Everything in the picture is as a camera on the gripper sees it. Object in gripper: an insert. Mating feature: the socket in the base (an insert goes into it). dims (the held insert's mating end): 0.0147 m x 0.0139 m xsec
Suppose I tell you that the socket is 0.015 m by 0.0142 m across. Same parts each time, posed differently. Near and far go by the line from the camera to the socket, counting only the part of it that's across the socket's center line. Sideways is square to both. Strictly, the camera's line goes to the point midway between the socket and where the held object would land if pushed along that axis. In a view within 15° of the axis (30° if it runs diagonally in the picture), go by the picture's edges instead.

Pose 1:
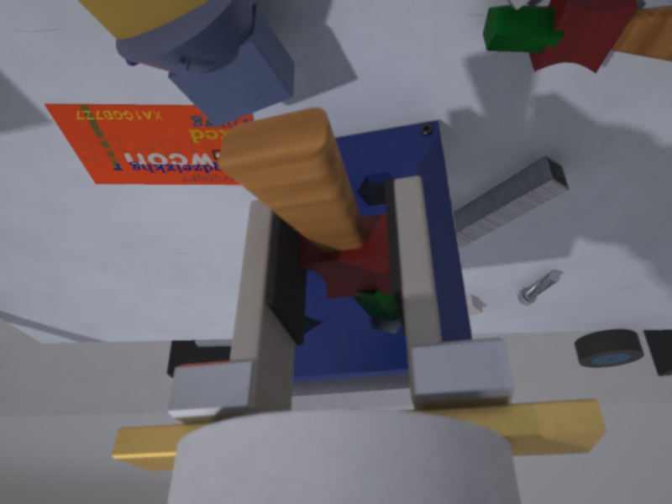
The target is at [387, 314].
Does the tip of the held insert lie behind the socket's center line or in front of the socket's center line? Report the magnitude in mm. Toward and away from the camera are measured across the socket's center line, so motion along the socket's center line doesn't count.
in front, 4 mm
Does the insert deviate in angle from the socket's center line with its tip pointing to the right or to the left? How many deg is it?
right, 8°
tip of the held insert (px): [387, 301]
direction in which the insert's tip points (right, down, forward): [0.35, 0.44, 0.82]

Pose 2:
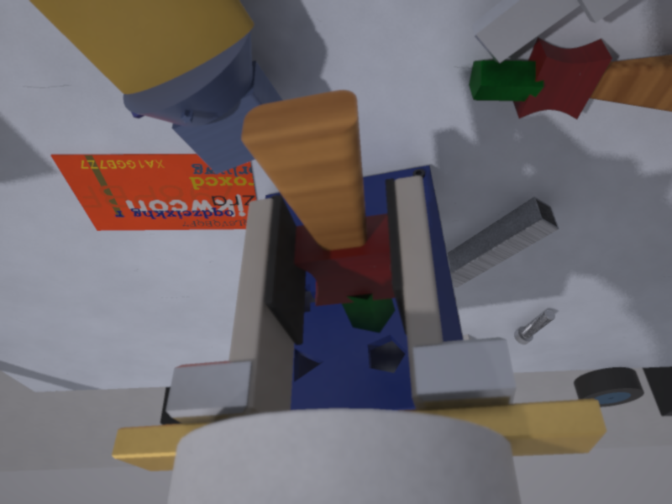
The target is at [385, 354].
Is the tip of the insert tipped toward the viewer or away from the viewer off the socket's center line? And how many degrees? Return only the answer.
0°
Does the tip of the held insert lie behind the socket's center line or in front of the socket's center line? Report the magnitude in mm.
behind, 2 mm
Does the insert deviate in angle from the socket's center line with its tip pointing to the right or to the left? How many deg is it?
0°
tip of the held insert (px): [371, 314]
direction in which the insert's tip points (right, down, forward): [0.23, 0.54, 0.81]

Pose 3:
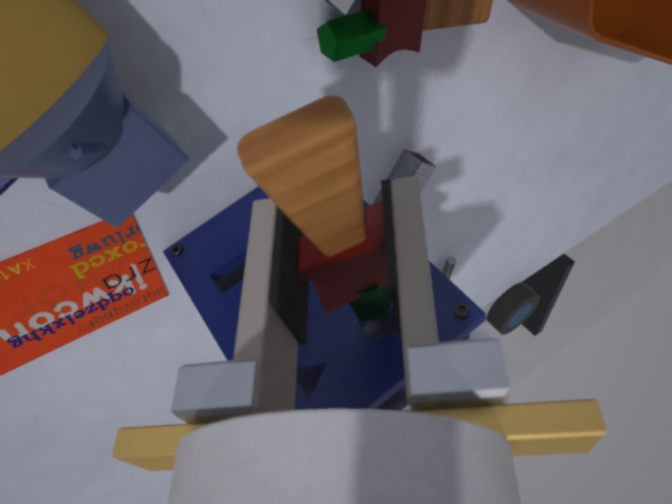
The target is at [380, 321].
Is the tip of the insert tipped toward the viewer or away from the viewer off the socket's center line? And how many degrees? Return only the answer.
away, 5°
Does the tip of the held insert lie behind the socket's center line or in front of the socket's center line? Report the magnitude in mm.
behind, 2 mm
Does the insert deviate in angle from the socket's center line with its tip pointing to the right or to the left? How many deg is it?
right, 2°
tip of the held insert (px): [372, 303]
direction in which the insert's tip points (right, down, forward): [0.24, 0.46, 0.86]

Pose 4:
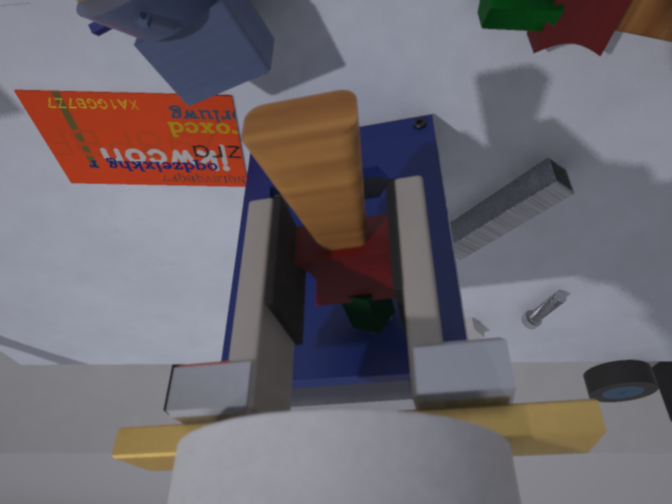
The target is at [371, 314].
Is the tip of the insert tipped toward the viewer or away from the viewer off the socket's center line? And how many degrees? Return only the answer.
0°
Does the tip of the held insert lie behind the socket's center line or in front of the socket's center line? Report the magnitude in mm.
0 mm
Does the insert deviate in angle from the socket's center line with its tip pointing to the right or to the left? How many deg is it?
0°
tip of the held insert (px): [371, 314]
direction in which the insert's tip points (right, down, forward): [0.23, 0.54, 0.81]

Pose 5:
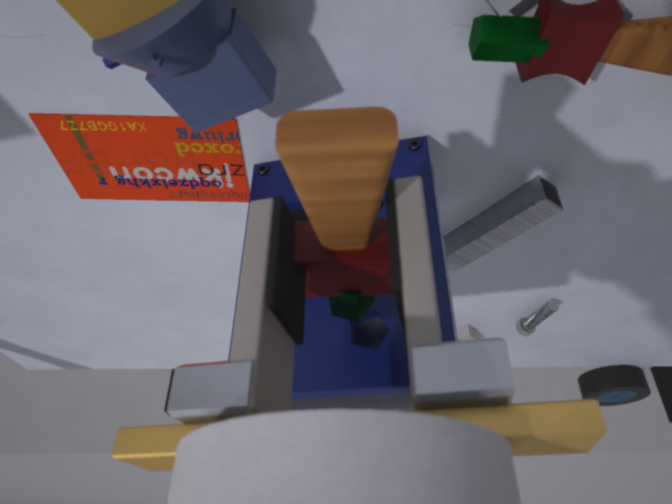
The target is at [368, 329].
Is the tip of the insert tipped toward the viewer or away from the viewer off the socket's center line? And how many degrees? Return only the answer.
away, 9°
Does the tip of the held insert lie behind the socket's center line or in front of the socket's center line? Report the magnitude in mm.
behind, 6 mm
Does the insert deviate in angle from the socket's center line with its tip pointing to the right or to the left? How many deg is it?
left, 7°
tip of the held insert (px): [350, 302]
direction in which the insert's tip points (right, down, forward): [0.06, 0.46, 0.89]

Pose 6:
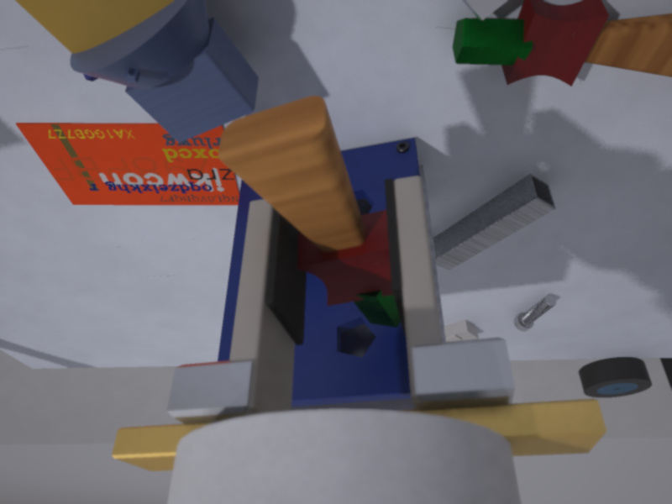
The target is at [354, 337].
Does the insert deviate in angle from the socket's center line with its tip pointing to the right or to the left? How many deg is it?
right, 6°
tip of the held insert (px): [389, 308]
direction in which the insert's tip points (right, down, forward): [0.36, 0.49, 0.79]
